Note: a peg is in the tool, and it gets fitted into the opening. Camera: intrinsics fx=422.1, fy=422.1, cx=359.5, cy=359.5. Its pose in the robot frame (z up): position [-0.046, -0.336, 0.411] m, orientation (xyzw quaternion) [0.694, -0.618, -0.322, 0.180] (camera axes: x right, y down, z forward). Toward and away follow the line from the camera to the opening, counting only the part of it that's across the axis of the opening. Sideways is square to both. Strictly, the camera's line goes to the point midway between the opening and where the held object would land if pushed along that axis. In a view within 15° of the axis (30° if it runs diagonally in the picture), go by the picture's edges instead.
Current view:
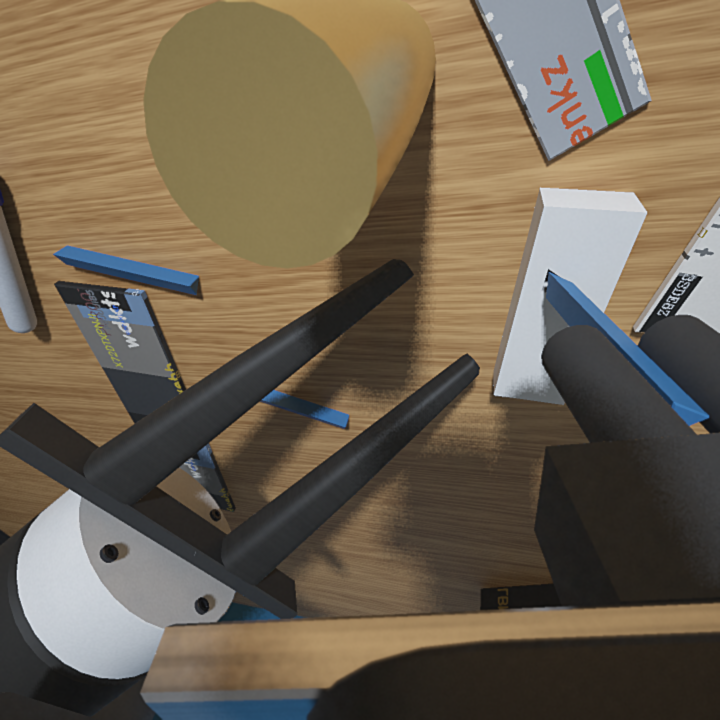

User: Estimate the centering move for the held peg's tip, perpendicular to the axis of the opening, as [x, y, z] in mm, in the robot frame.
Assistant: [-0.9, 0.0, 0.0]
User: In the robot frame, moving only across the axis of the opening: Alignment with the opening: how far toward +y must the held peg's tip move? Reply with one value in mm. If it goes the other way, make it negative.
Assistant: 0.0
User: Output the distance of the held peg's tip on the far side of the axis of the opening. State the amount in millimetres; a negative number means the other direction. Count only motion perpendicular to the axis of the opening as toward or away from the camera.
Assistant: -0.8
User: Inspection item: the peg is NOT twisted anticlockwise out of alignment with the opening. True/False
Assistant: False
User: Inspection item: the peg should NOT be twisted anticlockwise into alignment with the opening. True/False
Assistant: True
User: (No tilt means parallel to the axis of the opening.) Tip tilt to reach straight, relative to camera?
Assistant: 3° toward the camera.
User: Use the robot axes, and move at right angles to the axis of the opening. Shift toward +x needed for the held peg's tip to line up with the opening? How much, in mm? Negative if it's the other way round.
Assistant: -0.9
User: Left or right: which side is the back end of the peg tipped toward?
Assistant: Right
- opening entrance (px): (553, 282)
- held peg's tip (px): (555, 283)
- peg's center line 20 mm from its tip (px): (587, 318)
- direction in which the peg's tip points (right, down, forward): [0.02, -0.54, 0.84]
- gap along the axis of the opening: 2.2 mm
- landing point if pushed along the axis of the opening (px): (554, 279)
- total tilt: 15 deg
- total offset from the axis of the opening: 0.9 mm
